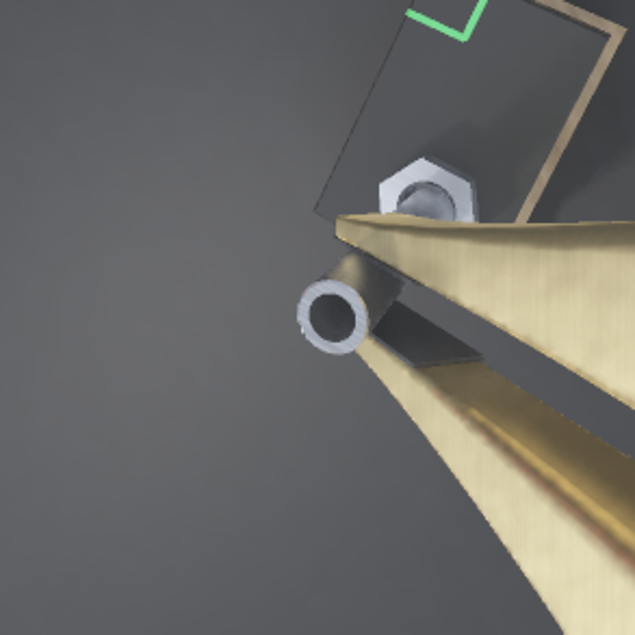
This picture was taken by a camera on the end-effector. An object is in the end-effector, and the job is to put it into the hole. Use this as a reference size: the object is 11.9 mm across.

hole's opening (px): (425, 210)
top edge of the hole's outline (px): (425, 184)
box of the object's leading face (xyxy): [405, 188, 454, 237]
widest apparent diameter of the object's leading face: 51 px
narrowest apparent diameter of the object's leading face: 47 px
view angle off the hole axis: 16°
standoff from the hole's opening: 0.2 mm
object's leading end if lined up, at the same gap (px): (425, 210)
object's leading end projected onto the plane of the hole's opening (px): (429, 212)
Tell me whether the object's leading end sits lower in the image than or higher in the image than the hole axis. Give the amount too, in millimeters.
lower, 0.4 mm
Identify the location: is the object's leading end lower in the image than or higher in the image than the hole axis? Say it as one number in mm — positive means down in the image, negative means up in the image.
0.4
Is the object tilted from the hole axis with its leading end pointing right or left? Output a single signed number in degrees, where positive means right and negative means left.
0
